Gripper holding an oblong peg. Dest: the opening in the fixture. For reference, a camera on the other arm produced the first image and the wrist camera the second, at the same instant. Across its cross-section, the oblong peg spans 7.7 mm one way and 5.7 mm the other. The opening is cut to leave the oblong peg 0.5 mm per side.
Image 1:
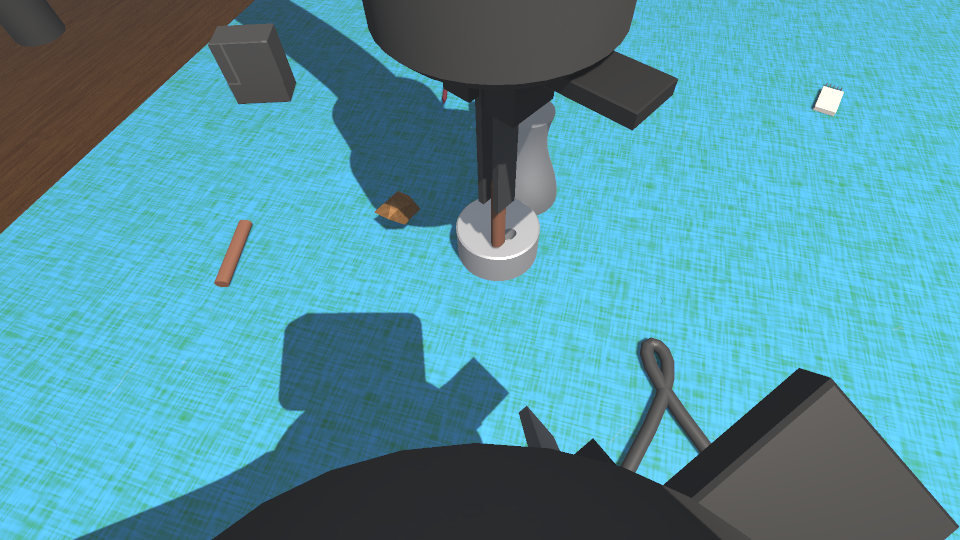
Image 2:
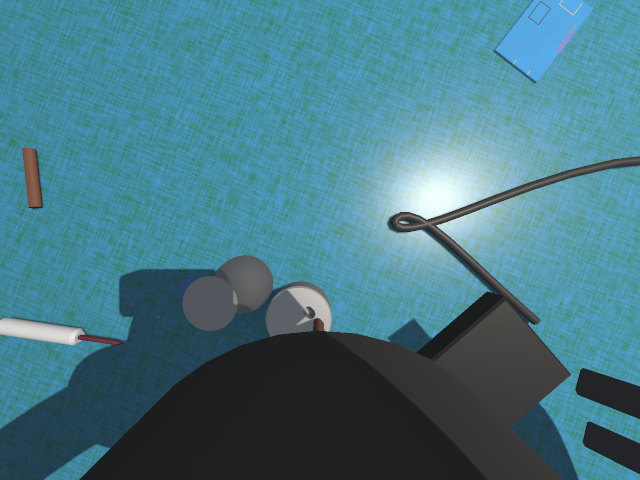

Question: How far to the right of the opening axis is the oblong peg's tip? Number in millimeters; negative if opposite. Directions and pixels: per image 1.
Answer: -5.5
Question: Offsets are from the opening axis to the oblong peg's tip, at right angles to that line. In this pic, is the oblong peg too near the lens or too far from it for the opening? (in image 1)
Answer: Too near
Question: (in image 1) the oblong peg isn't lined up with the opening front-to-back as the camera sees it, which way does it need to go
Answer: back, away from the camera
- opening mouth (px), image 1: [508, 234]
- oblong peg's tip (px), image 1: [498, 242]
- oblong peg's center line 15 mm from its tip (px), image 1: [498, 223]
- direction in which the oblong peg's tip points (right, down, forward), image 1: [0.02, 0.57, 0.82]
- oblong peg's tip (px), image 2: [318, 323]
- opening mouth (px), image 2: [309, 312]
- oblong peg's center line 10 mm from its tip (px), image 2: [318, 329]
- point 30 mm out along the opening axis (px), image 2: [307, 328]
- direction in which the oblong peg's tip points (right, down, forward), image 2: [0.00, 0.00, 1.00]
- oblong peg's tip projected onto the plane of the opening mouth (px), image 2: [318, 322]
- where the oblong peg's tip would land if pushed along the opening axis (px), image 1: [497, 244]
